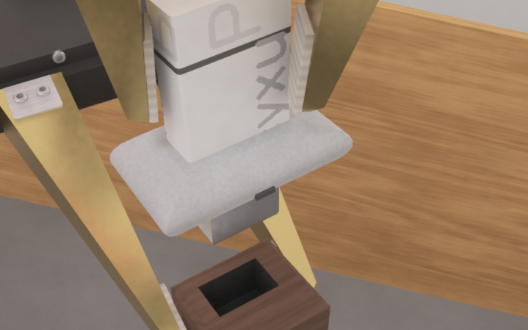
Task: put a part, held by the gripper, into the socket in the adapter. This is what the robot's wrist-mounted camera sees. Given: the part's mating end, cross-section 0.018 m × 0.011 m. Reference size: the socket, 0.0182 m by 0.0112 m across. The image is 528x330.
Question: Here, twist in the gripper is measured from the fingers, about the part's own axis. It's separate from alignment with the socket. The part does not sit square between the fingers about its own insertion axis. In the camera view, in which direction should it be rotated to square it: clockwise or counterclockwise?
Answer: Clockwise
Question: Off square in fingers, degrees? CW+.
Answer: -25°
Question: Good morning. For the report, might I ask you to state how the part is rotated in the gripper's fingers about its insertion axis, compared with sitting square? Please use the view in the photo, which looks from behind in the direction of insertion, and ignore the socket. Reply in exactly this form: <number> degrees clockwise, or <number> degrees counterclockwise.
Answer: 25 degrees counterclockwise
